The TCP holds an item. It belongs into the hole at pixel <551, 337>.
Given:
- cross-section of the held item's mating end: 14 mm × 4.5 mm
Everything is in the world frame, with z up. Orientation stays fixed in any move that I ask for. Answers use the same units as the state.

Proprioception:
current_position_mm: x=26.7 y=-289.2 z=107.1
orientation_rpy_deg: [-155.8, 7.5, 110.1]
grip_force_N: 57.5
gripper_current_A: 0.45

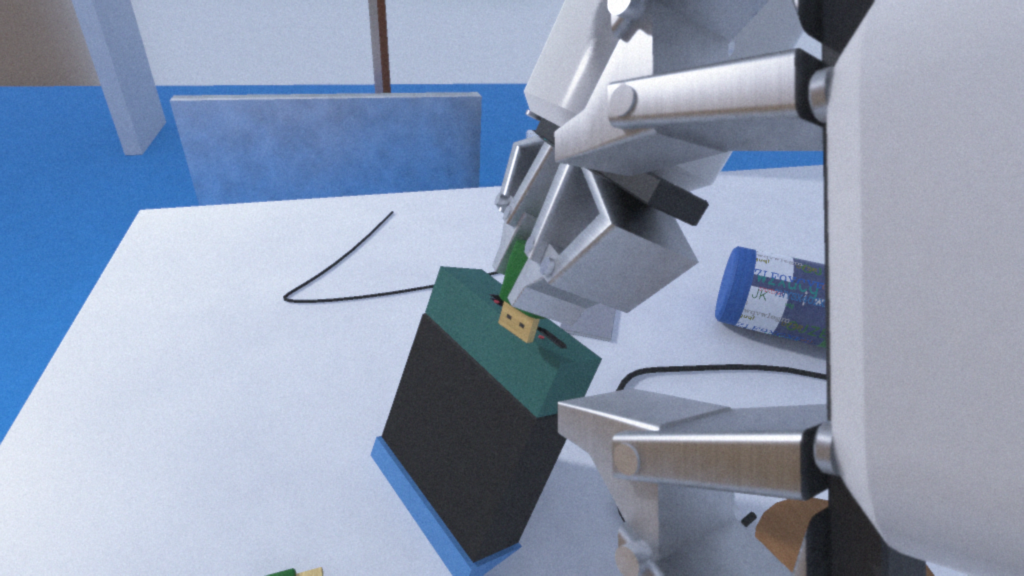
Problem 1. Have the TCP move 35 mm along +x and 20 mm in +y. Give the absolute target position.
x=61.7 y=-269.2 z=107.1
